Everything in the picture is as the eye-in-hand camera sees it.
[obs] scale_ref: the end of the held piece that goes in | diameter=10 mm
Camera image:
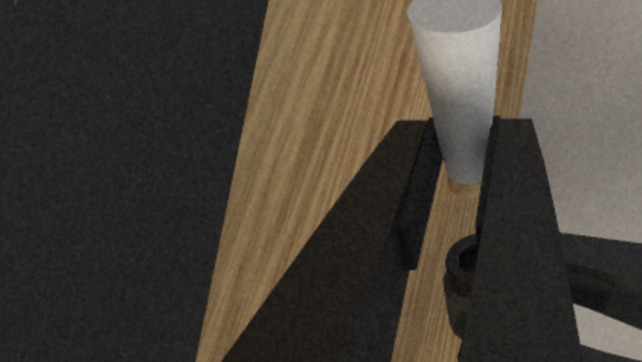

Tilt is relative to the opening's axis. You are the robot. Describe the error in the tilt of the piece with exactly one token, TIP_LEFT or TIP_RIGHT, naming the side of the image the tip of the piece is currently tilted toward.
TIP_LEFT
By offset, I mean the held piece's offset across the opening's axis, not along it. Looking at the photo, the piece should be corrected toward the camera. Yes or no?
No
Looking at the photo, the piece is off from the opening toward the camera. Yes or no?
Yes
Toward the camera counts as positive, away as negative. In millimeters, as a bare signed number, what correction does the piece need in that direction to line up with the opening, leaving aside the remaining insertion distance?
-2
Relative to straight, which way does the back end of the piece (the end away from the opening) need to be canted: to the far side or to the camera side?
Far side
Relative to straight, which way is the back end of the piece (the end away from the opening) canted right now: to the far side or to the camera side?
Camera side
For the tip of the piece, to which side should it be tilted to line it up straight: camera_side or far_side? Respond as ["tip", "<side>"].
["tip", "camera_side"]
